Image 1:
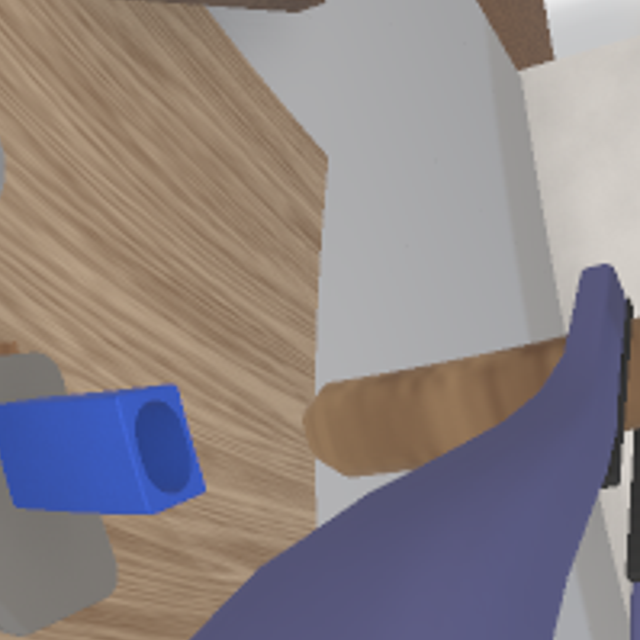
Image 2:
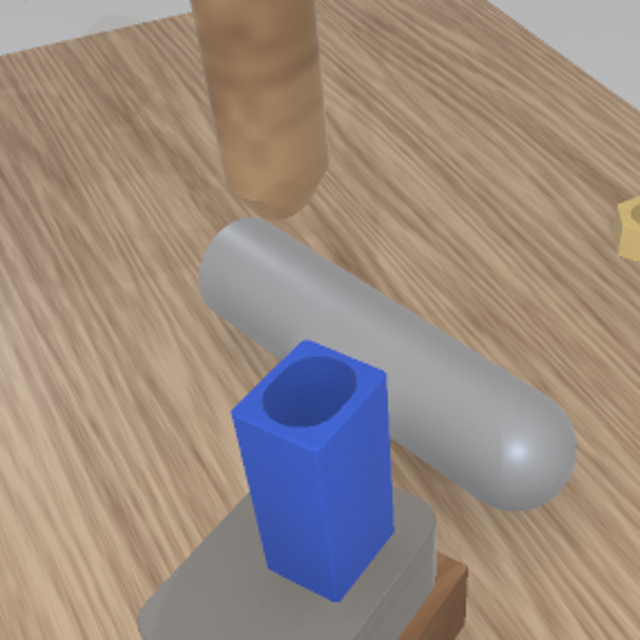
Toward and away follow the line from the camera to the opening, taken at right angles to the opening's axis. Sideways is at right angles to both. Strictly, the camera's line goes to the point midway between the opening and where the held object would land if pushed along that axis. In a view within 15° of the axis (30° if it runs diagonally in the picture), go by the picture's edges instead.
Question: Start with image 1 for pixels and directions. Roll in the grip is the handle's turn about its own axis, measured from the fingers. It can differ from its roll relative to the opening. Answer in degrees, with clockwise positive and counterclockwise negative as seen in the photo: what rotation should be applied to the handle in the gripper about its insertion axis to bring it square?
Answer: -26°
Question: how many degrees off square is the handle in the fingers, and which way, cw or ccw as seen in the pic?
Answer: 26° cw
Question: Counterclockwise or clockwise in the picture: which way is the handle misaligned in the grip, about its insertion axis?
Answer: clockwise
